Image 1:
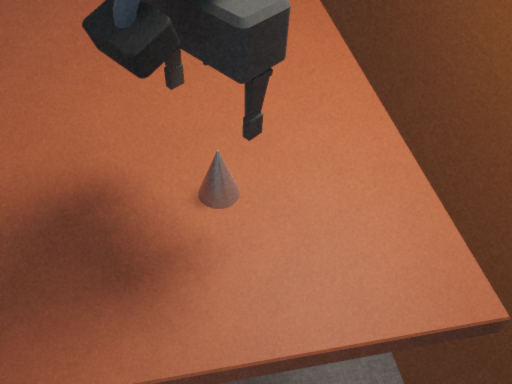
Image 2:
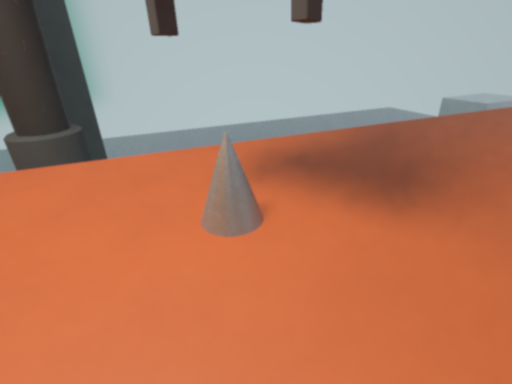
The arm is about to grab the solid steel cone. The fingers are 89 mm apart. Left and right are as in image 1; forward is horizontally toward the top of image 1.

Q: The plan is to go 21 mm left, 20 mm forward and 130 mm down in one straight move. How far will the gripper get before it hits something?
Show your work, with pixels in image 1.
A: Path of the gripper's tip: [211, 108] to [197, 190]
Height above the table: 117 mm to -13 mm
After 115 mm, the body of the gripper hits the solid steel cone at [217, 151].
Answer: About 115 mm
